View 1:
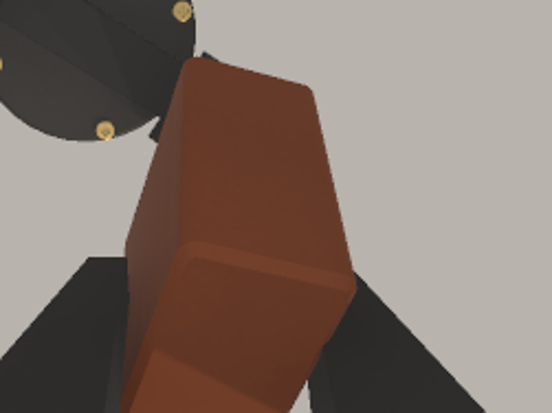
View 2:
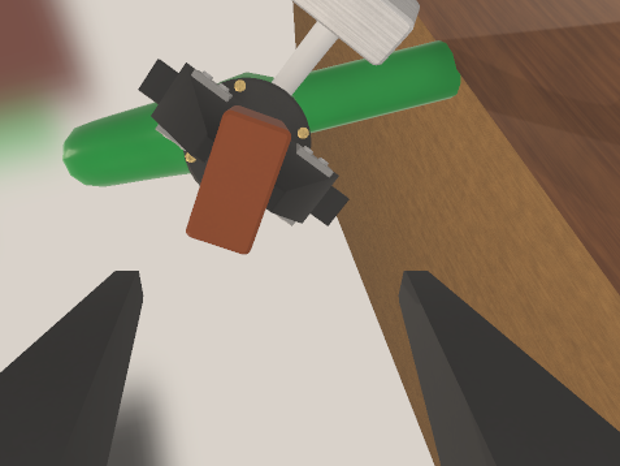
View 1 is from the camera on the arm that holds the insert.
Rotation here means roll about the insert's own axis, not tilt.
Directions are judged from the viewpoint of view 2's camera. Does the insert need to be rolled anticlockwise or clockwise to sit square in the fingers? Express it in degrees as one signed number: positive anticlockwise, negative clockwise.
-17
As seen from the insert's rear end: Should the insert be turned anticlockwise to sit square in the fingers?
yes
